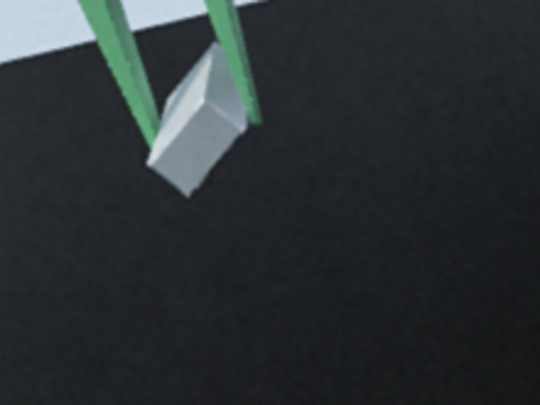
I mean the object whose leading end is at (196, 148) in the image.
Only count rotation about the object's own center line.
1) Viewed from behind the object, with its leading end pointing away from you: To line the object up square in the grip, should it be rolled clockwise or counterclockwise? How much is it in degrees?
Counterclockwise, 29 deg
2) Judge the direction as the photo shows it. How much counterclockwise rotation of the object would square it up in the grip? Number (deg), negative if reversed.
-29
